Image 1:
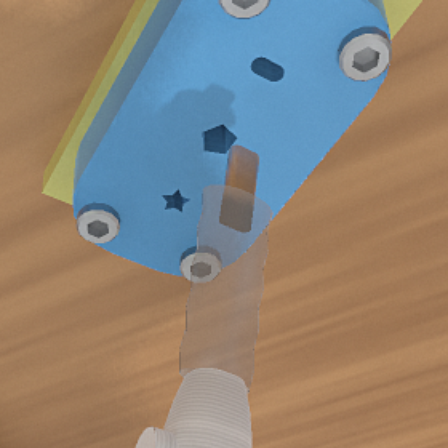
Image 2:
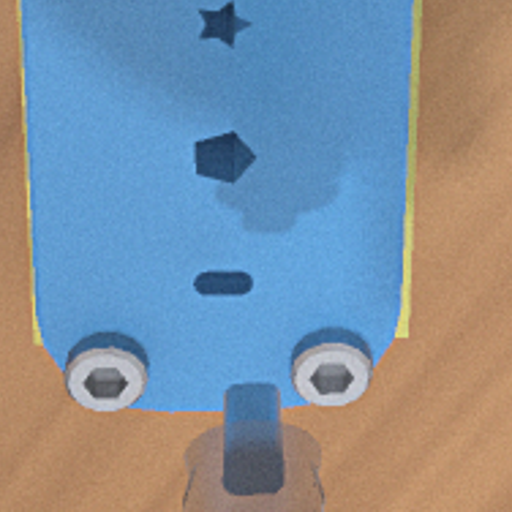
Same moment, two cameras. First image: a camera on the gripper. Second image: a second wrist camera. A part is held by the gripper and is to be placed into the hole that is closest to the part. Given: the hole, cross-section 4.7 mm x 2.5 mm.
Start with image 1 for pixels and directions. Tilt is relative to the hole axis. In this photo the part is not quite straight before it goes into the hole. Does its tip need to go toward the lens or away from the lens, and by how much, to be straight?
Away from the lens, 12°

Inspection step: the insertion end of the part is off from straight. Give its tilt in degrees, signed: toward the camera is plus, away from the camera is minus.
12°

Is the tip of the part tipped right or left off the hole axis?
right

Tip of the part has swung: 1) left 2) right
2

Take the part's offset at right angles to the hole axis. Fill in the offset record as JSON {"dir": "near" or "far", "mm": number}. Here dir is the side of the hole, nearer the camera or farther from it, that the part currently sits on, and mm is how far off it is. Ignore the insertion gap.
{"dir": "far", "mm": 1.1}

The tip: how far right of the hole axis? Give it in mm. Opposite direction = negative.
-3.8

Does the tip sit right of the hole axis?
no
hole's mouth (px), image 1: (267, 69)
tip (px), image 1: (244, 153)
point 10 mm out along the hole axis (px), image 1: (272, 118)
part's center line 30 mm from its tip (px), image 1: (215, 373)
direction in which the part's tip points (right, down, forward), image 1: [0.14, -0.93, 0.35]
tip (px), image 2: (252, 394)
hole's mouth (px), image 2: (223, 283)
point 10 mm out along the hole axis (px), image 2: (221, 382)
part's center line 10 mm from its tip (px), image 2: (253, 478)
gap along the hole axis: 14.3 mm
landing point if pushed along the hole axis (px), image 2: (253, 251)
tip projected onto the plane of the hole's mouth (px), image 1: (239, 81)
